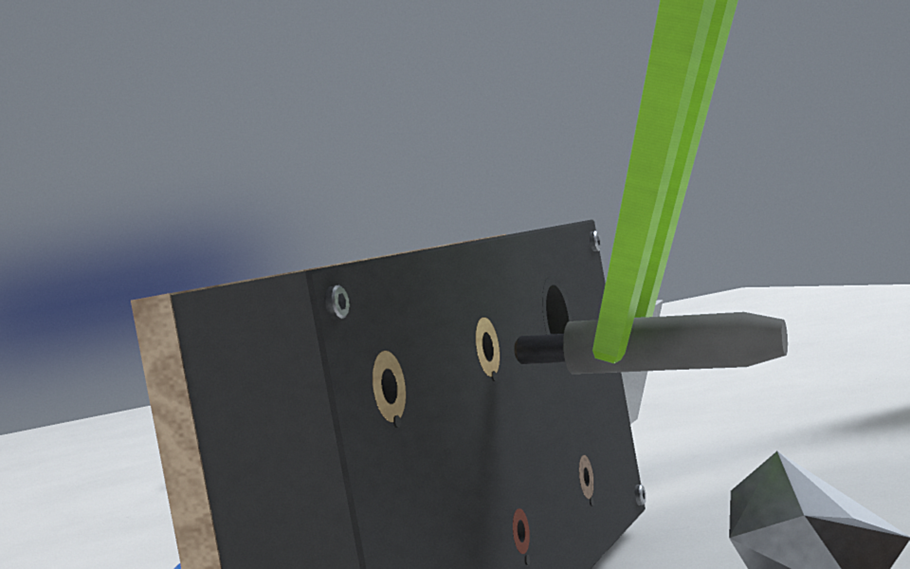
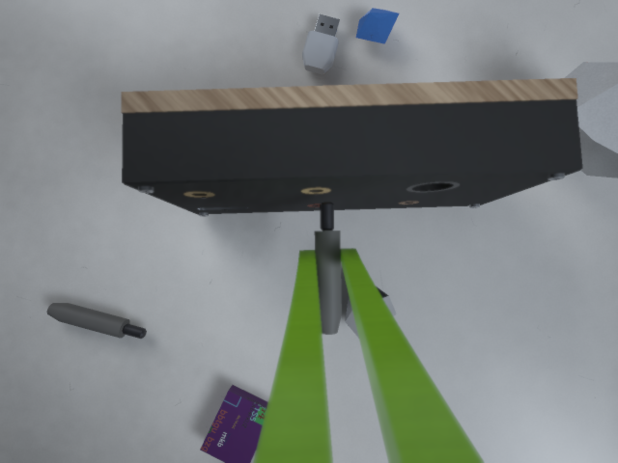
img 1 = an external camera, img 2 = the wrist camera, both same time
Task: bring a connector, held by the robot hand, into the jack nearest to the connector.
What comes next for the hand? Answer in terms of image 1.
Tilt the connector's rear end 5° up in the image, pivoting on its tip. Shift the connector 1 mm up in the image and 4 mm toward the camera. Then push it straight in.
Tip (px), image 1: (517, 350)
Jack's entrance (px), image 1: (487, 347)
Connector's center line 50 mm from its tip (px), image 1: (780, 337)
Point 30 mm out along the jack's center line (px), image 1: (638, 324)
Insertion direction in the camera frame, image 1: [-0.91, 0.15, 0.38]
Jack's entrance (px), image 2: (316, 190)
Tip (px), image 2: (326, 202)
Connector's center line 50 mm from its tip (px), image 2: (329, 330)
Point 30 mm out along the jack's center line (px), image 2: (318, 268)
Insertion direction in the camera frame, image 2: [-0.03, -1.00, 0.08]
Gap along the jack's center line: 4 mm
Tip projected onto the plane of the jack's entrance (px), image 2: (326, 191)
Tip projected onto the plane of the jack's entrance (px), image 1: (496, 353)

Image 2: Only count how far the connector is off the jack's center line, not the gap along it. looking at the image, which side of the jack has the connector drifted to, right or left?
right

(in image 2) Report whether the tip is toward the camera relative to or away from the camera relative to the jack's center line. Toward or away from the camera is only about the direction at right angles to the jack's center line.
Away

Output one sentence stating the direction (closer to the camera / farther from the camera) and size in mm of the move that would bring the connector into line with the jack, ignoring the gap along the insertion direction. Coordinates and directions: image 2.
Move it 2 mm closer to the camera.
